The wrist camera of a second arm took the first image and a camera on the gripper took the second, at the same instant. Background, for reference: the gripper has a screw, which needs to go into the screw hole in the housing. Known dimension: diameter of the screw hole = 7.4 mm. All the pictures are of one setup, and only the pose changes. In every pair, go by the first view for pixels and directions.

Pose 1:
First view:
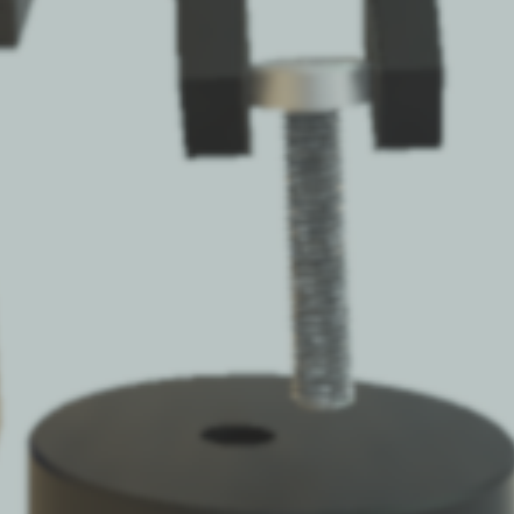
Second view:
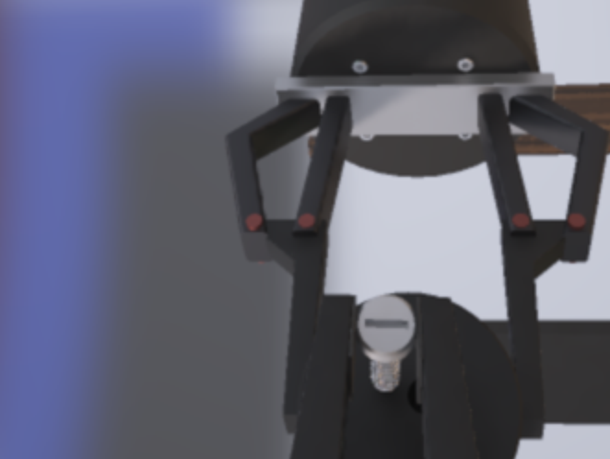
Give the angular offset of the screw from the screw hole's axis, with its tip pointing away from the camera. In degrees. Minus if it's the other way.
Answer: 2
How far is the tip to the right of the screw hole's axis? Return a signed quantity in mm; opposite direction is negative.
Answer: 8.1
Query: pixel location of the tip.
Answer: (323, 400)

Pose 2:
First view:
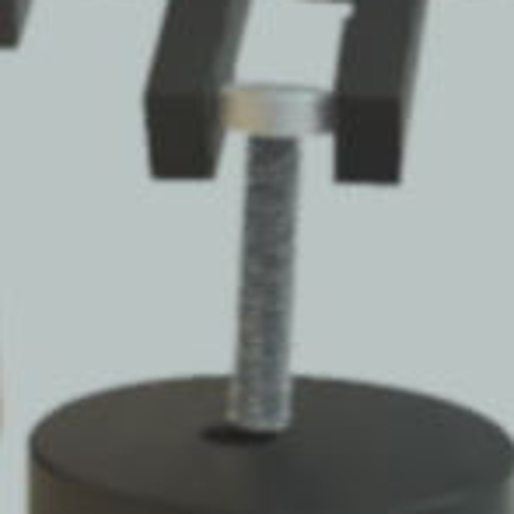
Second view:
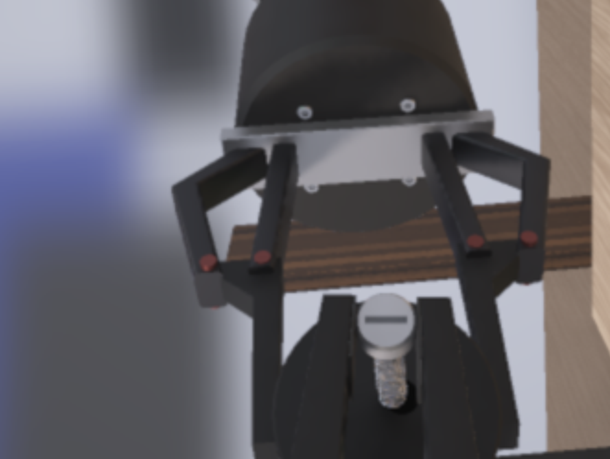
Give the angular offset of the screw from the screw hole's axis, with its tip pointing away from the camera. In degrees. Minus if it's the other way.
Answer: 1
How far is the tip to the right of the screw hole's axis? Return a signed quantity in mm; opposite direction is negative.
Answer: 2.0
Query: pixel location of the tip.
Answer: (258, 421)

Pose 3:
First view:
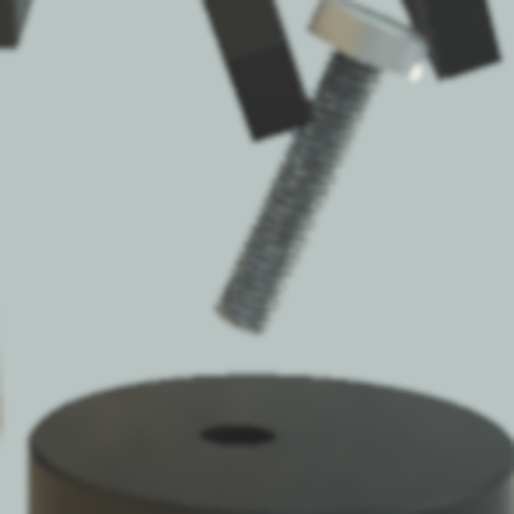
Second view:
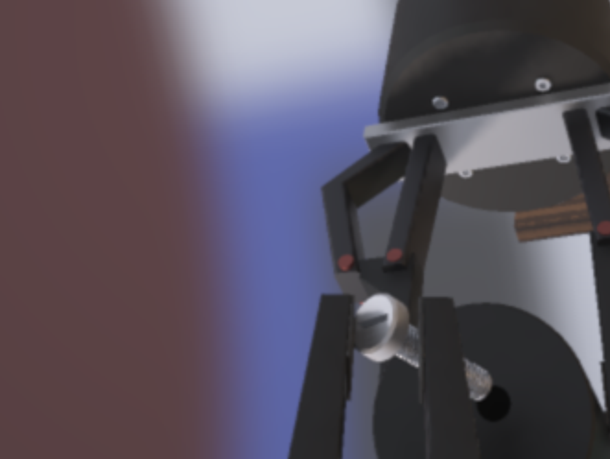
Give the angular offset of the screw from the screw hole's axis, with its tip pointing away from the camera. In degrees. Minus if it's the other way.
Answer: 5
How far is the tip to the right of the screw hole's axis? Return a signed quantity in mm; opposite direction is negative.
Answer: 0.0
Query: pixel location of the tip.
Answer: (239, 321)

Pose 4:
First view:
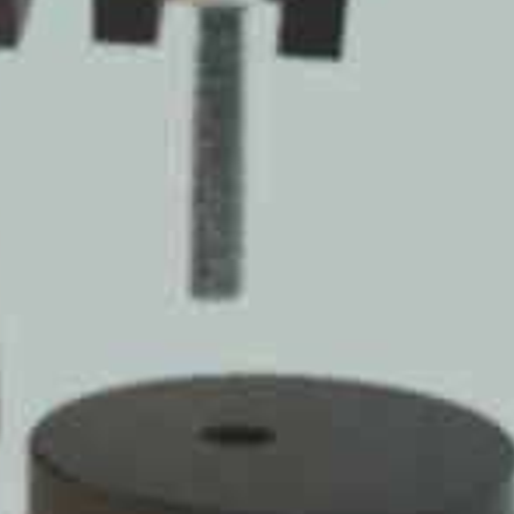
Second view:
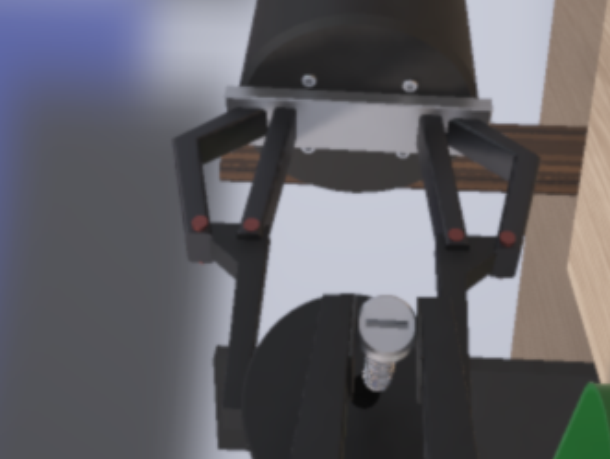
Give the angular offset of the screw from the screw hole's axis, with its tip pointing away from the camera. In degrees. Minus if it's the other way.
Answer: 0
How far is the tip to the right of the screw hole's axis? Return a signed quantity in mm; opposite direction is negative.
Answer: -2.4
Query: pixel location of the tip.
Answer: (216, 297)

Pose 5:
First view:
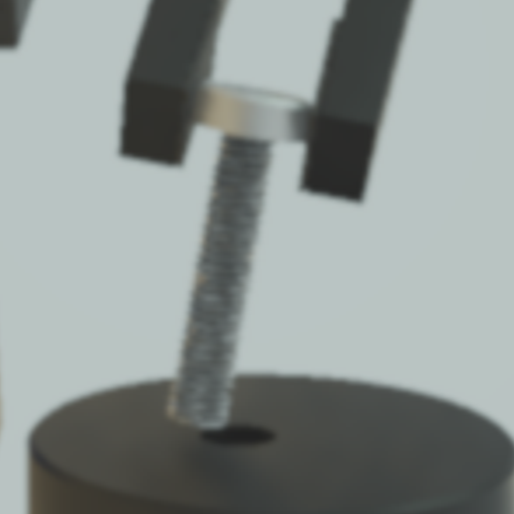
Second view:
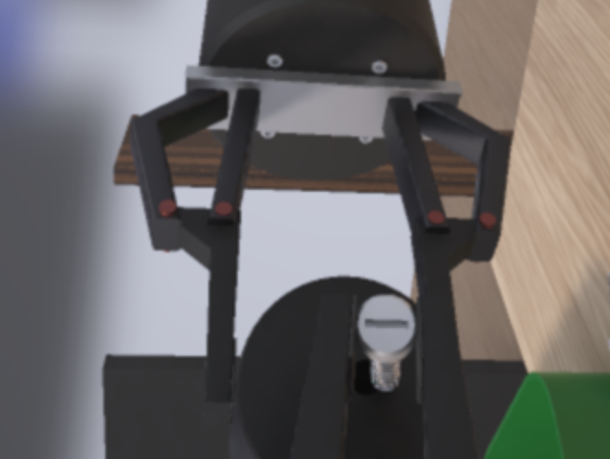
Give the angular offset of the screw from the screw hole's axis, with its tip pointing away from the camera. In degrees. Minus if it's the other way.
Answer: 0
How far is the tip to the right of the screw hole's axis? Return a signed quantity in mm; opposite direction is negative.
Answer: -4.1
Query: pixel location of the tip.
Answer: (196, 418)
